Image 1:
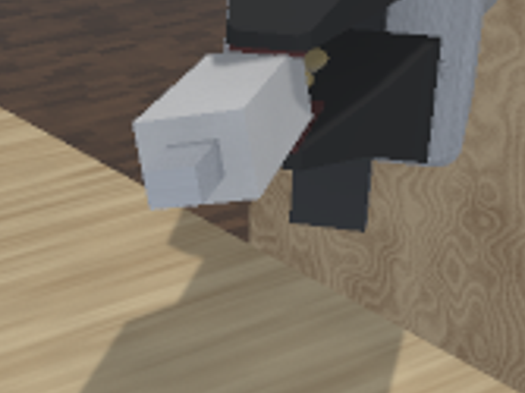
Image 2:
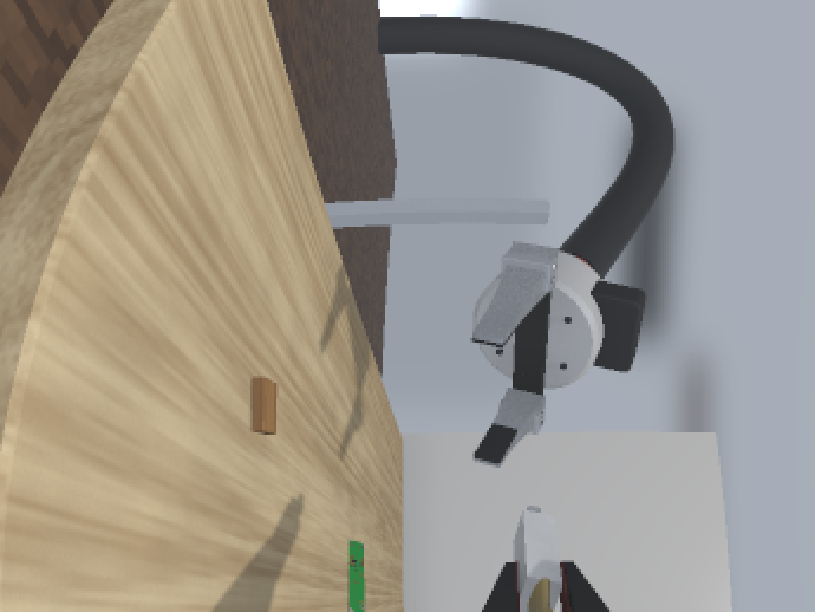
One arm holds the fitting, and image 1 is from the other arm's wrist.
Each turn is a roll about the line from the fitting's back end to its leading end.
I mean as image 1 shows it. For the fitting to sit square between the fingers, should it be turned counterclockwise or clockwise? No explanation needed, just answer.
clockwise
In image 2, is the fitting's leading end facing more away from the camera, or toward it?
away
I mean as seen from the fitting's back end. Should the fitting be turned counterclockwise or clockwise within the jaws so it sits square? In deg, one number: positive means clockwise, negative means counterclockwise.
-13.6
